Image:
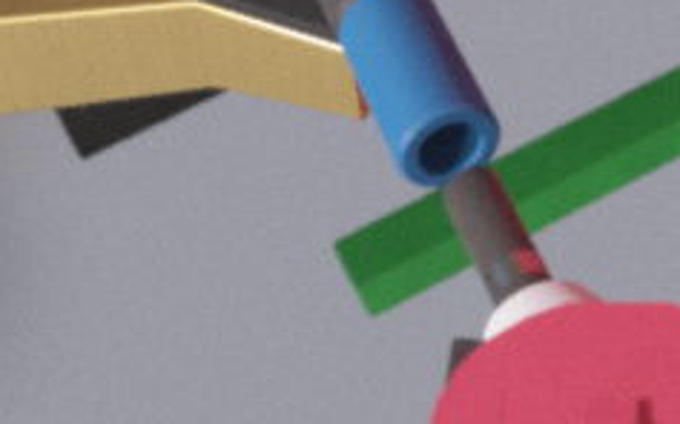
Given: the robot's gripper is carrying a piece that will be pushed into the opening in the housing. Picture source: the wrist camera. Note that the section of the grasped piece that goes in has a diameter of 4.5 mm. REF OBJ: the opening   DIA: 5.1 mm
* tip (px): [470, 188]
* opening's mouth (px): [450, 149]
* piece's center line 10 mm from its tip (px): [517, 280]
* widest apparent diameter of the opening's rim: 69 px
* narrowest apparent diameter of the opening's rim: 47 px
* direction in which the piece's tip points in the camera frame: [-0.43, -0.56, 0.71]
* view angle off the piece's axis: 47 degrees
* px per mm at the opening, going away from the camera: 9.2
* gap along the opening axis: 2.4 mm
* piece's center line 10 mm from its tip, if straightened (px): [516, 280]
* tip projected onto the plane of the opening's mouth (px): [459, 167]
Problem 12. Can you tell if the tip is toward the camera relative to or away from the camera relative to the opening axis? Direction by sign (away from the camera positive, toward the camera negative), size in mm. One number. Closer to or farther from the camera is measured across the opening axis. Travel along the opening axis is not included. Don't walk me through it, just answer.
2.2
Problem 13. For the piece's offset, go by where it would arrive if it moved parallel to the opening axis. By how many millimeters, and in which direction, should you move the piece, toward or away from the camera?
2.2 mm toward the camera
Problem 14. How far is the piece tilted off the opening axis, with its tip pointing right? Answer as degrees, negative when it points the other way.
0
